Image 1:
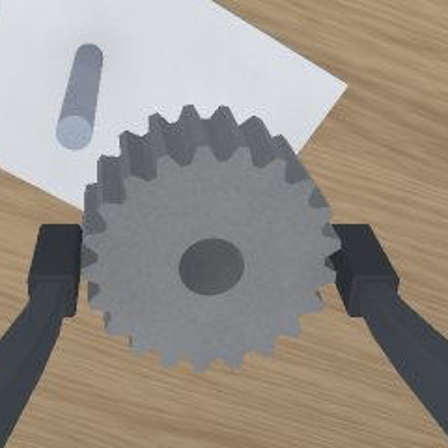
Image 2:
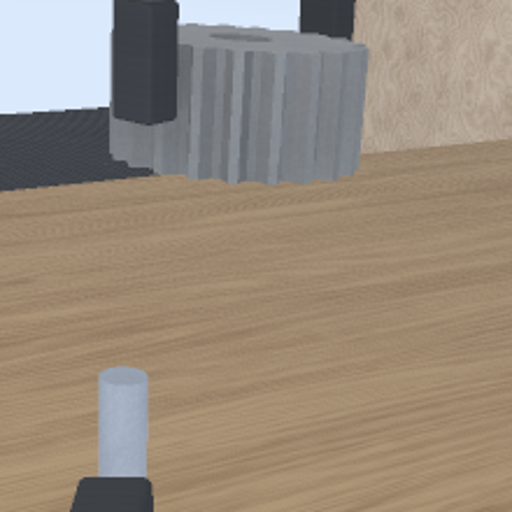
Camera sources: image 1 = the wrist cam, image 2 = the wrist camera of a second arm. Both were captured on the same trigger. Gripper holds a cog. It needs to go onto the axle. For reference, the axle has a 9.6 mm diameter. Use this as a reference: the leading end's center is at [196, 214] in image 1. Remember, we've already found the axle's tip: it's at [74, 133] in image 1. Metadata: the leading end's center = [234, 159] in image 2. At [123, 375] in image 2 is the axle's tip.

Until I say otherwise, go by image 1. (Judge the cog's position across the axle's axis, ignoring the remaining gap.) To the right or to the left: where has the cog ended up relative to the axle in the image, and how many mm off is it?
To the right, 29 mm
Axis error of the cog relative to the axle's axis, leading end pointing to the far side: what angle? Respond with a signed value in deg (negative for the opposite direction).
+1
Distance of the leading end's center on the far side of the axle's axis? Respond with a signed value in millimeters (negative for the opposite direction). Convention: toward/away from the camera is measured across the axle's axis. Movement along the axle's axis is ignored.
+3
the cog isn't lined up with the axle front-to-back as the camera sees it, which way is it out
back, away from the camera
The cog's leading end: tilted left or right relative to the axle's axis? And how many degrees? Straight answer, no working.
3° left
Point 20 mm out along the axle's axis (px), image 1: [68, 164]
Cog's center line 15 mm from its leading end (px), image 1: [205, 246]
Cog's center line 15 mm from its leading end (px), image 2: [238, 81]
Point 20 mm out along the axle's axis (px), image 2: [123, 278]
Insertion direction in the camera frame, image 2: [-0.06, 0.89, 0.44]
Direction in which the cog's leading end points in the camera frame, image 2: [-0.07, 0.92, 0.39]
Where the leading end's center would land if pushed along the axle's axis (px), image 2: [227, 341]
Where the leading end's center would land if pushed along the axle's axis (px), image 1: [186, 145]
